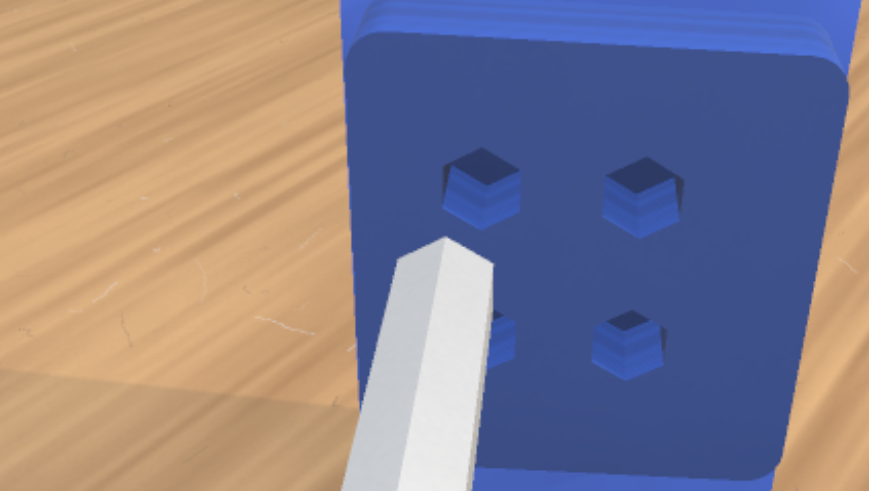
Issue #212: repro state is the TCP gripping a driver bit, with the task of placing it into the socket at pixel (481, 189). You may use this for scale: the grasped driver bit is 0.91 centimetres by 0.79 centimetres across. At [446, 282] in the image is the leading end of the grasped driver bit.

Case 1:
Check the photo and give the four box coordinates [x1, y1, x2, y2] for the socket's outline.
[442, 149, 521, 228]
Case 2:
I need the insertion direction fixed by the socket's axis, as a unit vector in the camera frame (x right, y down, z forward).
[0.01, -0.59, 0.81]
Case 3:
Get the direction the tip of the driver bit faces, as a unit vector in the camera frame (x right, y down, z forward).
[0.01, -0.59, 0.81]
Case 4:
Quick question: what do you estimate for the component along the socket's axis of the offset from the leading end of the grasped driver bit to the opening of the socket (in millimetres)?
30.7
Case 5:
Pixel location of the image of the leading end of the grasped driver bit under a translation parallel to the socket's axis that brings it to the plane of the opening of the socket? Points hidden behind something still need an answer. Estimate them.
[472, 136]
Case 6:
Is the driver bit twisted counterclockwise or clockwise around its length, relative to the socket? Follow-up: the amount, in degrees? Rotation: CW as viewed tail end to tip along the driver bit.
0°
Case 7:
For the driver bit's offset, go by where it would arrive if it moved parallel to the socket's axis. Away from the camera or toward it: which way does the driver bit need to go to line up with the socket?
away
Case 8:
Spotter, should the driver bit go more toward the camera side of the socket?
No
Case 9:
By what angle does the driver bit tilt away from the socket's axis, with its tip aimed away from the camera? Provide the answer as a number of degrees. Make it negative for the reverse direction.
0
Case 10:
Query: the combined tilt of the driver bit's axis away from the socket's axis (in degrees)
0
